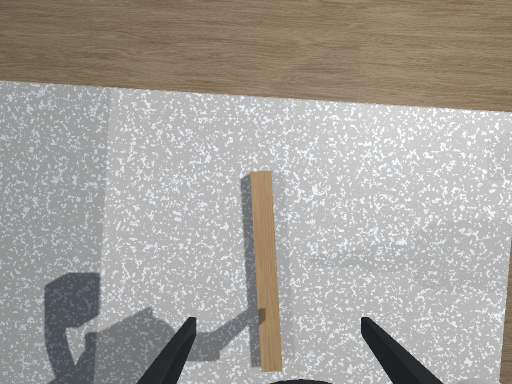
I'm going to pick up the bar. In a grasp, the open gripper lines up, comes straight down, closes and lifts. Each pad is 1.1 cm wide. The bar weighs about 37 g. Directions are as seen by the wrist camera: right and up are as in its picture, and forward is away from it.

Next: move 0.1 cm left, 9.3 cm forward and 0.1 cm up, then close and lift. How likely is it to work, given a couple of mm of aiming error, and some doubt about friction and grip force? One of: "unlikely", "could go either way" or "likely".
likely

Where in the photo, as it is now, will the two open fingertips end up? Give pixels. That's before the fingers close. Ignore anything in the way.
(221, 266) and (314, 266)

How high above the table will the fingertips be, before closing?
0.5 cm

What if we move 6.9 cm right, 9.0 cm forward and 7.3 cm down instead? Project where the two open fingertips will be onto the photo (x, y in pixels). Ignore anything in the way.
(290, 342) and (385, 343)

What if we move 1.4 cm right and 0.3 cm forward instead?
(221, 321) and (381, 321)
